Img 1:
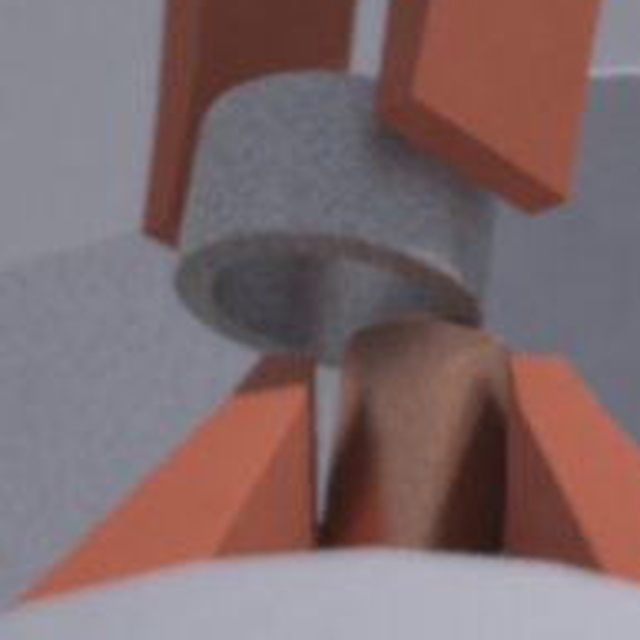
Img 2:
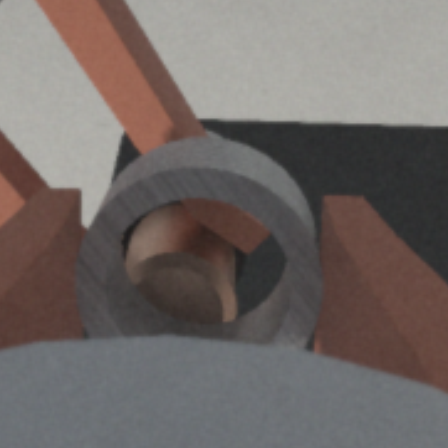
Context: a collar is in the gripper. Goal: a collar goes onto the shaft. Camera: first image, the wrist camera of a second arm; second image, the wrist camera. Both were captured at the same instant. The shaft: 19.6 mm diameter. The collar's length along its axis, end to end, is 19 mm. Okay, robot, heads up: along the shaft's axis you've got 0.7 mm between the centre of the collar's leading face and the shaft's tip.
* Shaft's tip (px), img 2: (174, 314)
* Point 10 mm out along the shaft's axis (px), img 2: (172, 338)
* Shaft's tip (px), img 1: (431, 343)
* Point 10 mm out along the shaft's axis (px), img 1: (439, 265)
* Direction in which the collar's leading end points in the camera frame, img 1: [-0.11, 0.93, -0.36]
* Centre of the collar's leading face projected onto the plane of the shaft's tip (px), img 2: (204, 245)
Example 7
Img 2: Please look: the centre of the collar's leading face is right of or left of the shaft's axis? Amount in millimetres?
Right, 4 mm
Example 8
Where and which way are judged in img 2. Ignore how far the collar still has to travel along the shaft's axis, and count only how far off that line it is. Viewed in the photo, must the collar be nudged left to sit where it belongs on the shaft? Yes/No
Yes
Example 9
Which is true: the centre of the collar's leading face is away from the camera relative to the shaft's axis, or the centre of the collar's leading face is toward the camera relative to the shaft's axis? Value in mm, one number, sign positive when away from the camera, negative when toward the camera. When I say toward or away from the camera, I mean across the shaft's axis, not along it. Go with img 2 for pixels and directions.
-12
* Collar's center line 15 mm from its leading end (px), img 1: (347, 189)
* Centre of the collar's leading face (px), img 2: (204, 246)
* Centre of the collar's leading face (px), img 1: (328, 308)
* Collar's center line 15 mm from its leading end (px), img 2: (199, 278)
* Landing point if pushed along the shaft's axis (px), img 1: (327, 314)
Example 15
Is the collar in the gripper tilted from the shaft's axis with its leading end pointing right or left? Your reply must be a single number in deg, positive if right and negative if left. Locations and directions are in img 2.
+2
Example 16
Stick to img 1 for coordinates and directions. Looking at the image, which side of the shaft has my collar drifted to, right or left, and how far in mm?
Left, 12 mm
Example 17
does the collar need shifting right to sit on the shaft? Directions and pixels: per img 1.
yes
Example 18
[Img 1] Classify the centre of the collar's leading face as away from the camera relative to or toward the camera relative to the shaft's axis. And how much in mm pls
Toward, 4 mm
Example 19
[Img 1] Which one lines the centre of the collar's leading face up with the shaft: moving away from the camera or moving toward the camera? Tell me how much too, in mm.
Away, 4 mm
